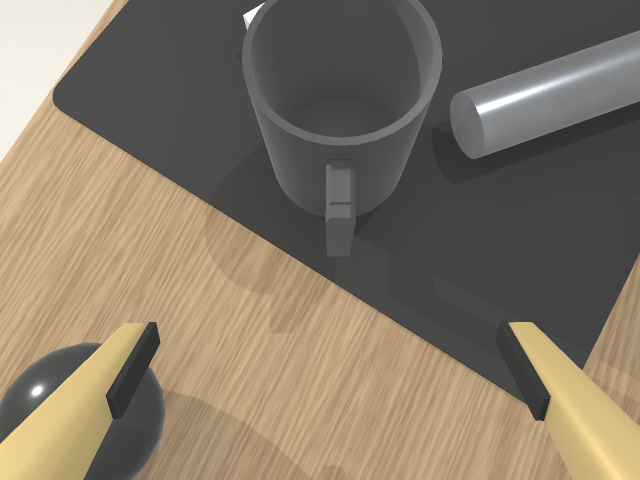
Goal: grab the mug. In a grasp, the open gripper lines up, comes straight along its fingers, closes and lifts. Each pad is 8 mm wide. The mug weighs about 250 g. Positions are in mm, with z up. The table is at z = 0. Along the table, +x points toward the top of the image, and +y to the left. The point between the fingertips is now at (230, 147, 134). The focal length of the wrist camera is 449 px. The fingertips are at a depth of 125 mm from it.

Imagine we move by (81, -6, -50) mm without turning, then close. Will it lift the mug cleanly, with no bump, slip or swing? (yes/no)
yes
